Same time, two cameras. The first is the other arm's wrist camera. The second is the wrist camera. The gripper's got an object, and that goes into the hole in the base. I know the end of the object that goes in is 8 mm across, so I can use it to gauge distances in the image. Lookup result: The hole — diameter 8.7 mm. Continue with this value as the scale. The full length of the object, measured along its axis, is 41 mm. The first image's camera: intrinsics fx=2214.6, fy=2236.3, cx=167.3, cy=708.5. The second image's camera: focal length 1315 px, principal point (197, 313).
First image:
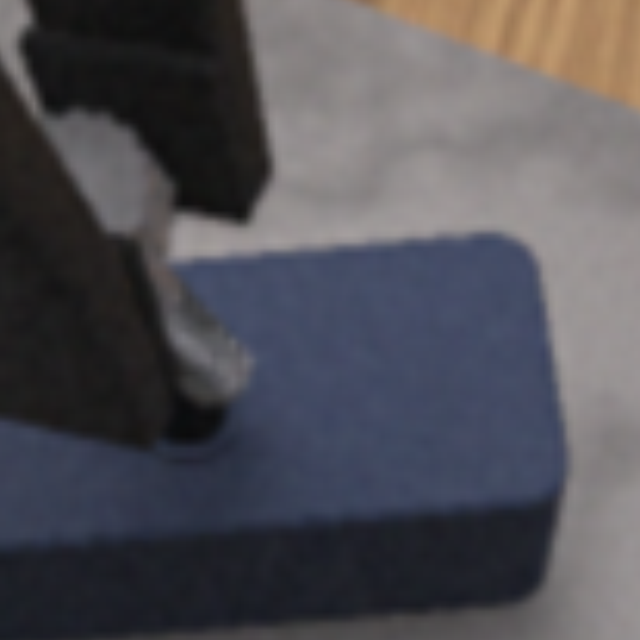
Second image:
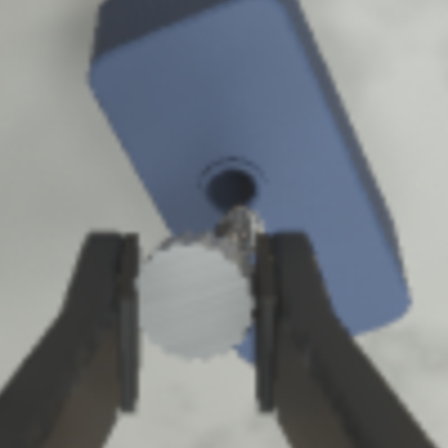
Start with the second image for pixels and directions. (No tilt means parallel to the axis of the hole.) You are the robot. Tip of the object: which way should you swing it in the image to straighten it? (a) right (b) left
b

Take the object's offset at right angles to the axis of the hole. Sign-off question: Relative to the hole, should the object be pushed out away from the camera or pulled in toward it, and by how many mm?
In toward the camera, 3.7 mm

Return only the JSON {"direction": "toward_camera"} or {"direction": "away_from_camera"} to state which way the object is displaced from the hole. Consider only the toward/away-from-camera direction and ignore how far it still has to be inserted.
{"direction": "away_from_camera"}

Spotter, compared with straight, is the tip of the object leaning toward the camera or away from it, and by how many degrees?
Away from the camera, 17°

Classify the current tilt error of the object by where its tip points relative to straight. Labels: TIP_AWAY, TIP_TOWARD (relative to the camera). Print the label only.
TIP_AWAY

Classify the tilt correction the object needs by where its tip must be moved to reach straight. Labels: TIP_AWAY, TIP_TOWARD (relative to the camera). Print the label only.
TIP_TOWARD

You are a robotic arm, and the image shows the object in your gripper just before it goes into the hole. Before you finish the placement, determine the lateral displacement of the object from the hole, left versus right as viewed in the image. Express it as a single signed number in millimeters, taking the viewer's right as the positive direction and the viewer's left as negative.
+1.6 mm

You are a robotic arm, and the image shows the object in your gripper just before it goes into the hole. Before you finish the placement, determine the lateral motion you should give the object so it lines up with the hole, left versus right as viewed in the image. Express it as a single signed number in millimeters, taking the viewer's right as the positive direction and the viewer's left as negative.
-1.6 mm
